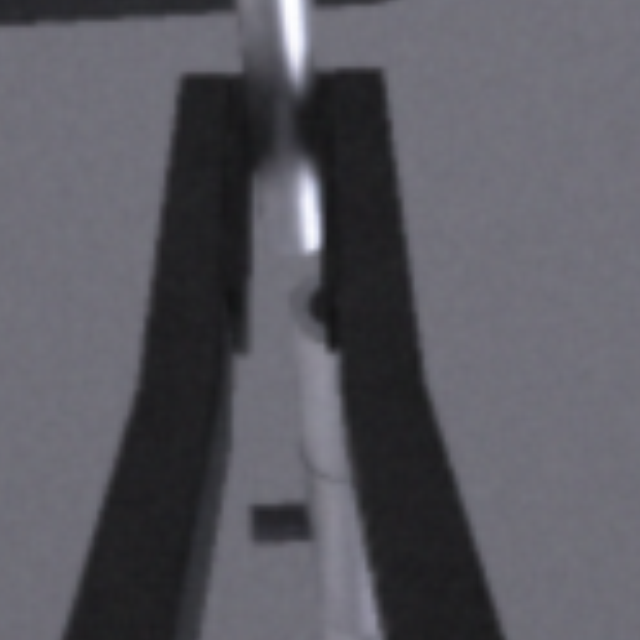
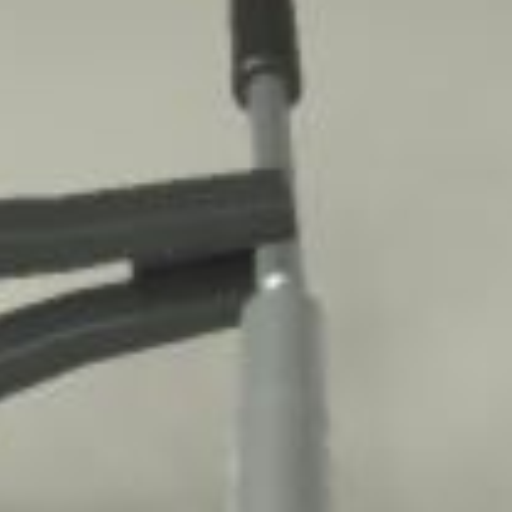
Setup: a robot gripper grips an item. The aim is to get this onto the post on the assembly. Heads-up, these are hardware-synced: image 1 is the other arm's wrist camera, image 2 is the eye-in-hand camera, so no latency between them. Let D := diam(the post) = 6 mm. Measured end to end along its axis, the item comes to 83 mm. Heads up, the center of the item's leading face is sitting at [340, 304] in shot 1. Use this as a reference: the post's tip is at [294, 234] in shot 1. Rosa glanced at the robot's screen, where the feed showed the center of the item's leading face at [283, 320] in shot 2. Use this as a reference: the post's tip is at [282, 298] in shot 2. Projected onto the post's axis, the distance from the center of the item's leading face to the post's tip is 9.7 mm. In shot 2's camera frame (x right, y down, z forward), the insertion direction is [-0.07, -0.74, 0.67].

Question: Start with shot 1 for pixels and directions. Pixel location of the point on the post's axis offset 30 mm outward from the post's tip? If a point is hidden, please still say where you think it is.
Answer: [315, 438]
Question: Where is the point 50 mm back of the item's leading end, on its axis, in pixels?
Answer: [364, 609]
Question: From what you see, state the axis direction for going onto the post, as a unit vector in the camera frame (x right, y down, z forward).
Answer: [-0.02, -0.77, -0.64]
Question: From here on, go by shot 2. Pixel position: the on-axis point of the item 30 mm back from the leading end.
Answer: [280, 490]
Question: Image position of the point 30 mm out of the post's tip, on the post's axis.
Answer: [293, 455]
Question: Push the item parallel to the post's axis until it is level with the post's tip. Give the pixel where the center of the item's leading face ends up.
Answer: [280, 274]
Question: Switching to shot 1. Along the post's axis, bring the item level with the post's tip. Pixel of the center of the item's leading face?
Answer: [335, 231]
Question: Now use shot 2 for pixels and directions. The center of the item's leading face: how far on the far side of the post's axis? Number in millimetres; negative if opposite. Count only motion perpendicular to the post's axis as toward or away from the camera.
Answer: -3.6
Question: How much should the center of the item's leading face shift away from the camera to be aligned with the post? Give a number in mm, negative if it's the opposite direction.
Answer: 3.6
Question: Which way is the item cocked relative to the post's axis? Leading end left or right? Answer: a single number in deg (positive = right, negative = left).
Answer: 3
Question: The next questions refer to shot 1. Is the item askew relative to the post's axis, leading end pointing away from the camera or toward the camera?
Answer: away
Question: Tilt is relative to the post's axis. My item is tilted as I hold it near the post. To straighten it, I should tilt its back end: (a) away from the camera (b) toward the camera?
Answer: a
